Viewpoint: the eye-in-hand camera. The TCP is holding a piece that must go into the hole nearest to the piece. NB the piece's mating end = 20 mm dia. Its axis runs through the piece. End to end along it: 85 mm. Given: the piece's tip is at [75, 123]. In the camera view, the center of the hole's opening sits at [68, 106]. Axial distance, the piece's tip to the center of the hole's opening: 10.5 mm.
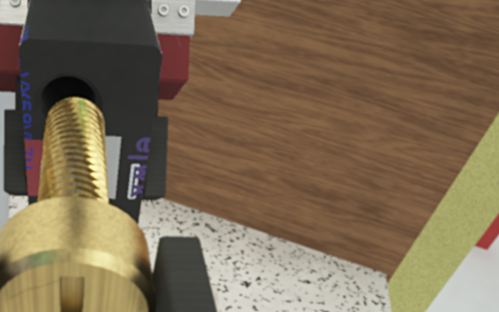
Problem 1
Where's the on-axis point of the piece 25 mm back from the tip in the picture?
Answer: [74, 165]

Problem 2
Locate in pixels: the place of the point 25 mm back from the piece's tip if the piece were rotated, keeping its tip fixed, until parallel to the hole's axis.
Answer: [74, 165]

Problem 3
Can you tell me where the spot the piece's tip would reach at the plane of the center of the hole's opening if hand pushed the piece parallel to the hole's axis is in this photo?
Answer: [75, 108]

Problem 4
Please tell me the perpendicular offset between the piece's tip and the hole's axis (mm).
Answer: 2.6
